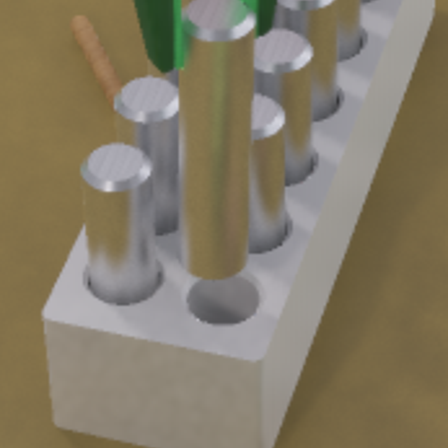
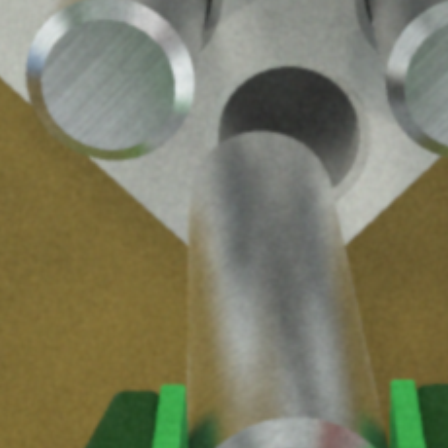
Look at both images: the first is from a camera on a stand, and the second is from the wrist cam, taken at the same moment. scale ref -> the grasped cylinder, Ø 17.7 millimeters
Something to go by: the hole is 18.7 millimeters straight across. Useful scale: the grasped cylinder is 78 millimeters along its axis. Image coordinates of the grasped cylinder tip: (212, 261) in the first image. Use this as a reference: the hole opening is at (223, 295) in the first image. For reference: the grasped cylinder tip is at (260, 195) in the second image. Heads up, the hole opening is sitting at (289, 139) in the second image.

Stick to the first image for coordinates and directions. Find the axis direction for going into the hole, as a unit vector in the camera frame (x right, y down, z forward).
[0.10, 0.73, 0.67]

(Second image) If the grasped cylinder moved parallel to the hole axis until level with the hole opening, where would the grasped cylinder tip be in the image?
(261, 154)

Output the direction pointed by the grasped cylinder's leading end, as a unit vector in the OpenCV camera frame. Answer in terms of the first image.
[0.06, 0.75, 0.66]

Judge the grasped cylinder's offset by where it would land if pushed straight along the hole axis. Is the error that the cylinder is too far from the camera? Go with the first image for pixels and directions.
No

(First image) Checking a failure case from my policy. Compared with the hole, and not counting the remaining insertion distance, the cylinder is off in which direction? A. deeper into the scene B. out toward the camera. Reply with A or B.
B

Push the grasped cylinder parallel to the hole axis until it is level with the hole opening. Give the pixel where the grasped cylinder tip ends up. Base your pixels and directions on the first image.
(214, 305)

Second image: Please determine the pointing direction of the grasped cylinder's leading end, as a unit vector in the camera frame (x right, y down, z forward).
[-0.08, -0.45, 0.89]

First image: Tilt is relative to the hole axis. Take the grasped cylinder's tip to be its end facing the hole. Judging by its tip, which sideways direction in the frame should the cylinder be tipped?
Right

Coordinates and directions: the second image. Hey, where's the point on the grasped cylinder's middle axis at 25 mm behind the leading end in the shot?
(268, 273)

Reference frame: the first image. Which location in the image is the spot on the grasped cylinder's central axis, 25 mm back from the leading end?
(214, 186)

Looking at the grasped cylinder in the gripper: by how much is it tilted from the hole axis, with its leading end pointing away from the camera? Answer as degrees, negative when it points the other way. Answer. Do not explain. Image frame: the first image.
-1.4

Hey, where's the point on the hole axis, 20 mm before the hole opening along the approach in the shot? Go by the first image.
(221, 239)

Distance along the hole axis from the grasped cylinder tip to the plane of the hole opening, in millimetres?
15.8 mm

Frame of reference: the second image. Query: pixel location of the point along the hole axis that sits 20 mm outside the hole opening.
(290, 191)

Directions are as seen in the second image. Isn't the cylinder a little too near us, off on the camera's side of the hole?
No

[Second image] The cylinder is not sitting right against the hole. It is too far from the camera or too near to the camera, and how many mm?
Too far from the camera, by 2.1 mm.
